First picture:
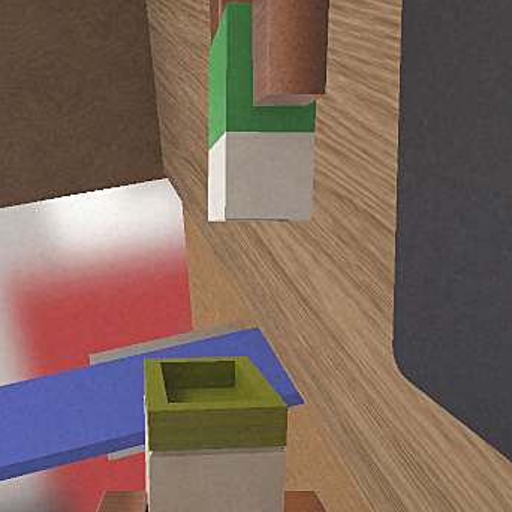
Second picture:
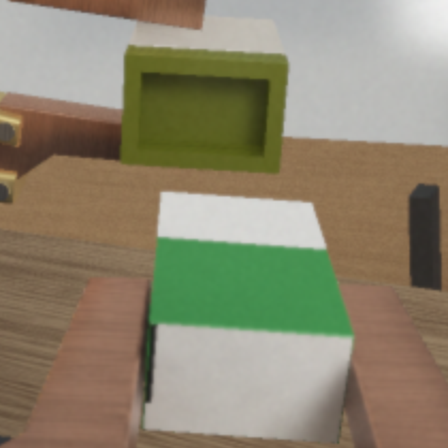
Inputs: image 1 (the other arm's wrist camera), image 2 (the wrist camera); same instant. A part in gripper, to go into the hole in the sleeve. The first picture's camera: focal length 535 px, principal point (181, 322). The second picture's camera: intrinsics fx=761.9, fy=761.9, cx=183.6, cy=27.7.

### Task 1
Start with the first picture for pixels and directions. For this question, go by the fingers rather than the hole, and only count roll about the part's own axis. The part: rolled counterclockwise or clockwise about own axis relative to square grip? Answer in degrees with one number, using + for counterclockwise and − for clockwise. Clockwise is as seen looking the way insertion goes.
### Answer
-3
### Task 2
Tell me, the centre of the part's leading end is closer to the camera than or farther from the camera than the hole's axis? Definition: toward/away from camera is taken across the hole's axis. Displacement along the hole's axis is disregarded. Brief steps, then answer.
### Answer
The first picture: leading end at (254, 221), hole at (205, 379)
The second picture: leading end at (232, 239), hole at (203, 115)
Let g be the gap along the axis, d the offset away from the first picture's camera, and s the offset to the right in the first picture
s ≈ 8.7 mm
In the first picture it looks 30.3 mm out along the axis: 0.95 g + 0.3 d - 0.01 s = 30.3
In the second picture it looks 5.0 mm across the axis (right is positive): 0.98 d - 0.22 s = 5.0
Solving: g = 29.8 mm, d = 7.1 mm
=> Farther
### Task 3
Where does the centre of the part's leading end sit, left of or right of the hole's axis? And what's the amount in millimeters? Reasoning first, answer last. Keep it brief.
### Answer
Leading end at (254, 221), hole at (205, 379)
Gap along the axis ≈ 29.6 mm
Pushed straight in, it lands at (250, 369)
Its miss has a component of 44.6 px right
Scale that way ≈ 5.1 px/mm
Offset = 44.6 / 5.1 = 8.7 mm
=> 8.7 mm right
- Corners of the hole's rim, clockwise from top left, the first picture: (160, 362), (235, 360), (263, 400), (167, 403)
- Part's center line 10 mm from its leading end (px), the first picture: (255, 167)
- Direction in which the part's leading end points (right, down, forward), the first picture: [0.00, 0.98, 0.18]
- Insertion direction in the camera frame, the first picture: [0.00, 0.98, 0.20]
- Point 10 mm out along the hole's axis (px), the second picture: (202, 134)
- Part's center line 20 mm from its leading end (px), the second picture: (239, 313)
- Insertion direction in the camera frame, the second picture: [0.03, -0.24, 0.97]
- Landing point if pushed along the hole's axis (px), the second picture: (227, 163)
